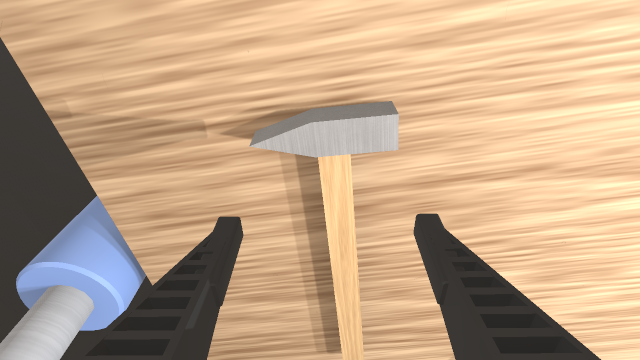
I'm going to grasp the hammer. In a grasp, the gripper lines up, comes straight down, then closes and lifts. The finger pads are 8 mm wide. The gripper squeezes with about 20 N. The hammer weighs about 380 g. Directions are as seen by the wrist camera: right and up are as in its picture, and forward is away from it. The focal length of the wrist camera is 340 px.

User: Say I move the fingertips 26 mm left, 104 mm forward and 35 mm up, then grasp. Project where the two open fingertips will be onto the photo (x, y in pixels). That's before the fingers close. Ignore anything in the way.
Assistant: (239, 155) and (335, 153)

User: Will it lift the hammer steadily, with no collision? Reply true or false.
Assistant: false
